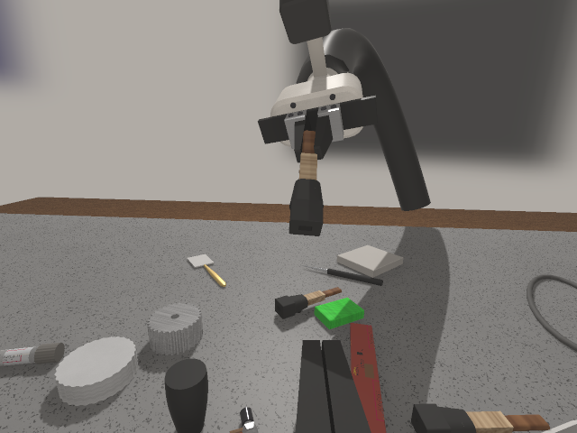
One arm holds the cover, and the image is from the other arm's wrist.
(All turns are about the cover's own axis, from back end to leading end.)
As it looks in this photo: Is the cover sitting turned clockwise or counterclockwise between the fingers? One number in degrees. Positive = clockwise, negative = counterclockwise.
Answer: 19
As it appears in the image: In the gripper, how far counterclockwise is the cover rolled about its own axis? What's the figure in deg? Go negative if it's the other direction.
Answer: -19
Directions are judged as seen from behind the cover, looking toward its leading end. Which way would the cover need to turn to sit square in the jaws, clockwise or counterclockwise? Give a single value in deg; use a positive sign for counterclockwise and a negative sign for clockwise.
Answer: -19
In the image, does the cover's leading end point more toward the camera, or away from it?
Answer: Toward
